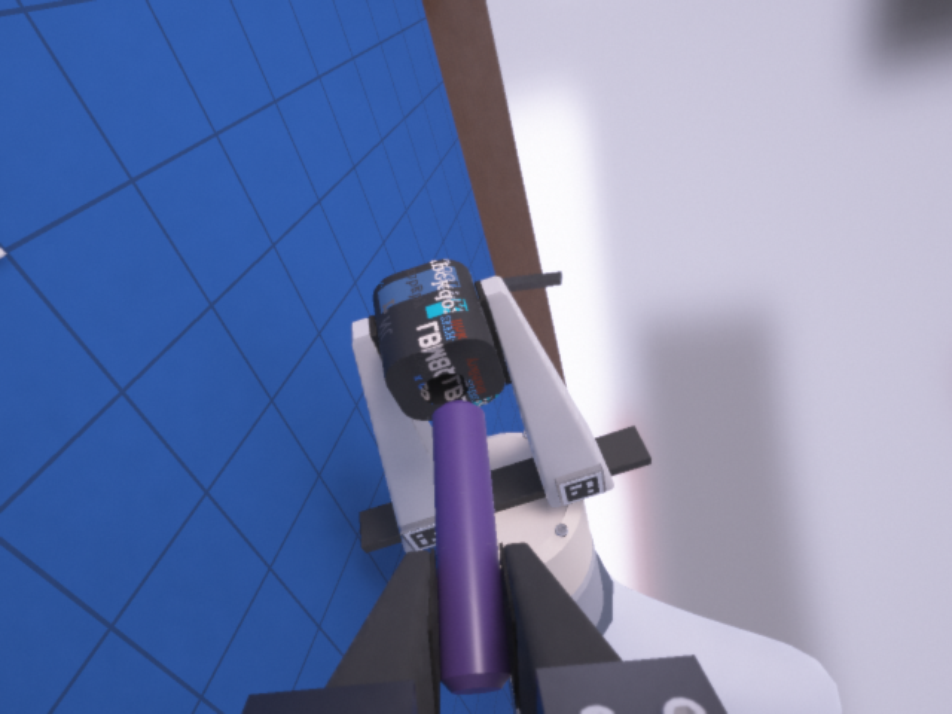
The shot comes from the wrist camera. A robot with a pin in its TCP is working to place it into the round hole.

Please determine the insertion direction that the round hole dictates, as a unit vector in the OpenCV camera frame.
[-0.22, -0.75, 0.63]
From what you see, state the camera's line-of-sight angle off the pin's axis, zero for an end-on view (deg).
58 degrees
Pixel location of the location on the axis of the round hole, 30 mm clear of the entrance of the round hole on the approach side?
(471, 497)
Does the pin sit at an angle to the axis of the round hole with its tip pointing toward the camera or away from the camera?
Toward
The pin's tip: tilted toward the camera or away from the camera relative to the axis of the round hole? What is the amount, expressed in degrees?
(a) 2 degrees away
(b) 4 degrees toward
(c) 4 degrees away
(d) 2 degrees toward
d
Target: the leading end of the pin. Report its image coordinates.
(457, 410)
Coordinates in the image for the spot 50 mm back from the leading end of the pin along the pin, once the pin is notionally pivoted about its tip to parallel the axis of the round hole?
(516, 649)
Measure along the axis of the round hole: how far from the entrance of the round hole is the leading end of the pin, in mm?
12 mm
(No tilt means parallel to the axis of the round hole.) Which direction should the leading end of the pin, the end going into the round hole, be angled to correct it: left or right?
left
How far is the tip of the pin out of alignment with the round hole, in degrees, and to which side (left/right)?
9 degrees, right
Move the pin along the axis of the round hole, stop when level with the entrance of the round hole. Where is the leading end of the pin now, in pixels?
(447, 369)
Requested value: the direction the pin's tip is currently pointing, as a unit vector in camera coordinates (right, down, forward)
[-0.08, -0.79, 0.61]
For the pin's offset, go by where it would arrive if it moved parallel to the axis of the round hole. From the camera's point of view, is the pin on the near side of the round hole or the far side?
The near side.
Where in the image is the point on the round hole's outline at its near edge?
(441, 374)
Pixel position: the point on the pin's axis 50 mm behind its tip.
(474, 659)
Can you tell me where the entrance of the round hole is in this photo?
(445, 389)
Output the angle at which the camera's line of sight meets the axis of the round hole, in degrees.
53 degrees
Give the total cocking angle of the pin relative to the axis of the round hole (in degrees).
9 degrees
